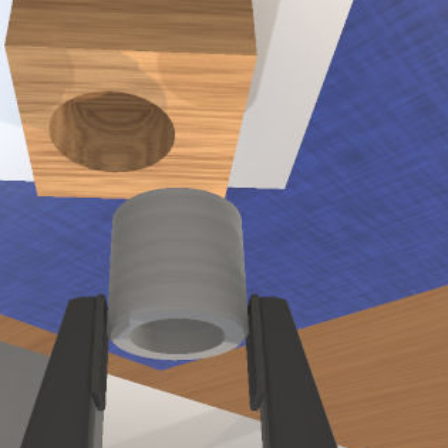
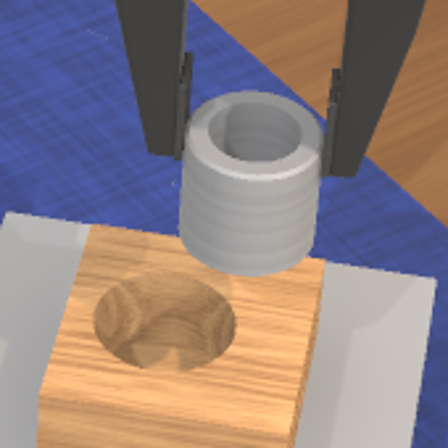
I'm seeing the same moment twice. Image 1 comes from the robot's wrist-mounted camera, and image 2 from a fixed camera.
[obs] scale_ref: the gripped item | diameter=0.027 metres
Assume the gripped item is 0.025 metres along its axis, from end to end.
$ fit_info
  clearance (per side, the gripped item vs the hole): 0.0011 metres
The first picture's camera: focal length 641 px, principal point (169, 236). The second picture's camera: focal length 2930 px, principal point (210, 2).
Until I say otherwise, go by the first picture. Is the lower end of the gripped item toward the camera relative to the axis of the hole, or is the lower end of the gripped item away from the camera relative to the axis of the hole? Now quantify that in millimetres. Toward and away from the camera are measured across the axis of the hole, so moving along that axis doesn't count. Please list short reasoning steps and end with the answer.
The first picture: leading end at (176, 224), hole at (112, 135)
The second picture: leading end at (246, 230), hole at (164, 321)
Let g be the gap along the axis, d the offset away from the first picture's camera, and s the offset to the right in the first picture
s ≈ 14.7 mm
In the first picture it looks 17.5 mm out along the axis: 0.77 g + 0.63 d - 0.04 s = 17.5
In the second picture it looks 19.0 mm out along the axis: 0.73 g - 0.68 d - 0.09 s = 19.0
Solving: g = 25.5 mm, d = -2.5 mm
Final answer: 2.5 mm toward
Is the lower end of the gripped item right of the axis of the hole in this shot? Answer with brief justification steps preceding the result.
Leading end at (176, 224), hole at (112, 135)
Gap along the axis ≈ 25.4 mm
Pushed straight in, it lands at (176, 130)
Its miss has a component of 63.7 px right
Scale that way ≈ 4.33 px/mm
Offset = 63.7 / 4.33 = 14.7 mm
Final answer: Yes
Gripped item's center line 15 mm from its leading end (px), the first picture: (177, 288)
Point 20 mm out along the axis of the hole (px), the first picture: (108, 207)
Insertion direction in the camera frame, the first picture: [0.00, -0.86, 0.51]
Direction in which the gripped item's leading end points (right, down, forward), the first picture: [0.00, -0.86, 0.51]
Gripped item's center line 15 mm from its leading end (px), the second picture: (251, 172)
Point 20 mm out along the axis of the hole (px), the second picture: (169, 248)
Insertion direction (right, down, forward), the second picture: [-0.06, 0.80, 0.60]
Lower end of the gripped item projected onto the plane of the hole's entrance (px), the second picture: (238, 324)
